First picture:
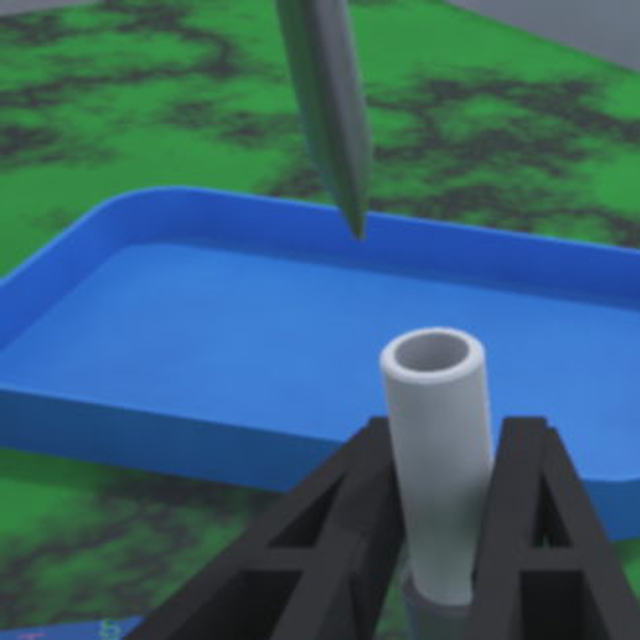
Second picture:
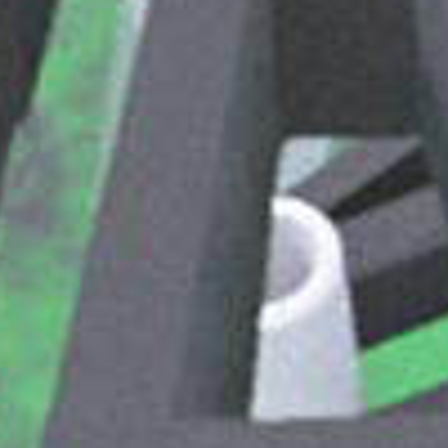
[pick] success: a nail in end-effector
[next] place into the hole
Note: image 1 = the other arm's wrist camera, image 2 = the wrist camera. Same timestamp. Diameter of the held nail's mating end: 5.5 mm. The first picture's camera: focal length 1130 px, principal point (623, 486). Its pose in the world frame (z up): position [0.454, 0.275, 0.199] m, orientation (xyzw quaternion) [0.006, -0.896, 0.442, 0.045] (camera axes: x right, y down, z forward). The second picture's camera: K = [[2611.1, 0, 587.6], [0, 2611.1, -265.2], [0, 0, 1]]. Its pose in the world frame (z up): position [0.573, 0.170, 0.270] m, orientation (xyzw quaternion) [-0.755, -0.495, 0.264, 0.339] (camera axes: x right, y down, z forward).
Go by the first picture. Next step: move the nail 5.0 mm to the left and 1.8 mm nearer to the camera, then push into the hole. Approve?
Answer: No. That move goes the wrong way. Swing the nail's back end 3° to the right, pivoting on its leading end. Move the nail 5.0 mm to the right and 1.8 mm nearer to the camera. Then guide it straight in.
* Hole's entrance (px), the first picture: (431, 352)
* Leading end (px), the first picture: (359, 238)
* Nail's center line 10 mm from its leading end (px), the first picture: (336, 128)
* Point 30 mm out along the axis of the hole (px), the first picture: (391, 20)
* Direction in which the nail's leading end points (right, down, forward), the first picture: [0.05, 0.78, 0.62]
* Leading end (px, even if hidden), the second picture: (253, 220)
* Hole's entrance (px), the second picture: (262, 258)
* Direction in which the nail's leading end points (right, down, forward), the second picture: [0.00, 0.69, 0.72]
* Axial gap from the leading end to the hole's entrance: 11.2 mm
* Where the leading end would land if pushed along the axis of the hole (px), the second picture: (274, 330)
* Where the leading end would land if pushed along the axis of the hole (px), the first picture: (376, 348)
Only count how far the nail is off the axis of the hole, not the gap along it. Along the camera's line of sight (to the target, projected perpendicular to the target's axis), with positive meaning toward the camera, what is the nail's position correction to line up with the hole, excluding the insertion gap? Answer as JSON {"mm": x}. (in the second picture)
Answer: {"mm": -5.4}
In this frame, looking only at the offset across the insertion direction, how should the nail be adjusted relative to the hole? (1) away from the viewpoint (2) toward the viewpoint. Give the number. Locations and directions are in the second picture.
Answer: 1
